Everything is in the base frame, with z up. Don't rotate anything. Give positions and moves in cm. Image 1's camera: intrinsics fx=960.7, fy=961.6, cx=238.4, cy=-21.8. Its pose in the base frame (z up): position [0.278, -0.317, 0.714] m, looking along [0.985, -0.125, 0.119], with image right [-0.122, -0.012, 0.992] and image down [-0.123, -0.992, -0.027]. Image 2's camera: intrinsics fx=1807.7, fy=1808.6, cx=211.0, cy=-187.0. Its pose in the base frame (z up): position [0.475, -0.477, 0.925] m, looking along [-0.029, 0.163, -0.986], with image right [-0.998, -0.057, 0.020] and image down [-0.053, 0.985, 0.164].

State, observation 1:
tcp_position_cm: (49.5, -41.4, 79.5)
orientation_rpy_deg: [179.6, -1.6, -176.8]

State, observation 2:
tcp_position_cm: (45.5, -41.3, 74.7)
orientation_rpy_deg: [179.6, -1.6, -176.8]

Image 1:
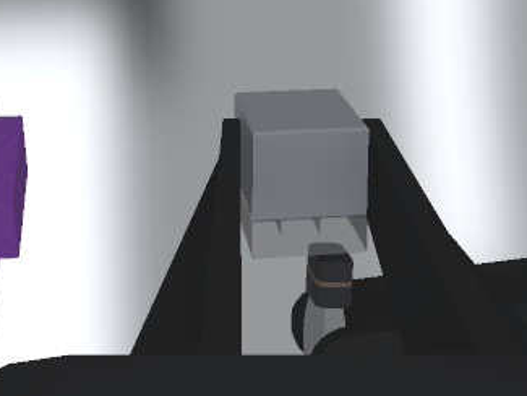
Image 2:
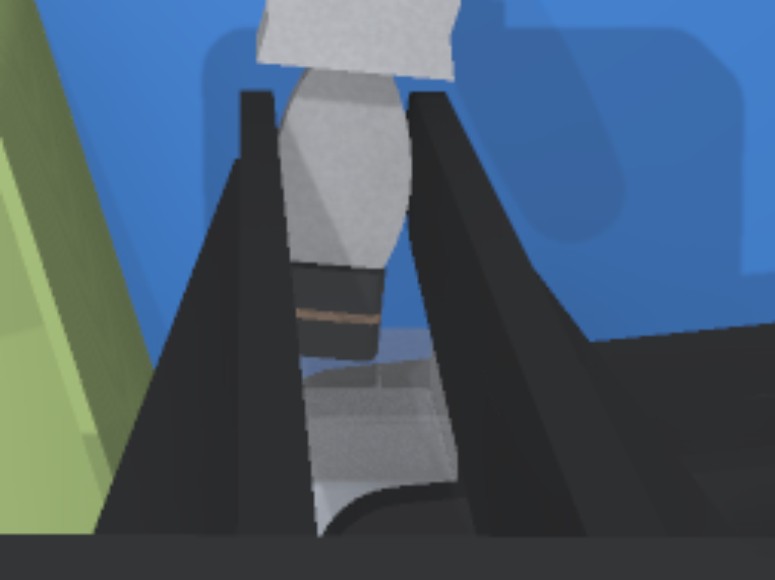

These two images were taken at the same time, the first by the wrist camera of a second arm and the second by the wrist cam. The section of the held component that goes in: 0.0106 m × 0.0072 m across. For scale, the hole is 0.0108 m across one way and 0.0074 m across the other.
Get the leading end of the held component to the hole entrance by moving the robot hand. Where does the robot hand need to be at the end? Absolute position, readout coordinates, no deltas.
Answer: (45.4, -40.7, 74.0)
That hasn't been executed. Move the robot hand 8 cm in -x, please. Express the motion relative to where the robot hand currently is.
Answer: (-8.0, 0.0, 0.0)
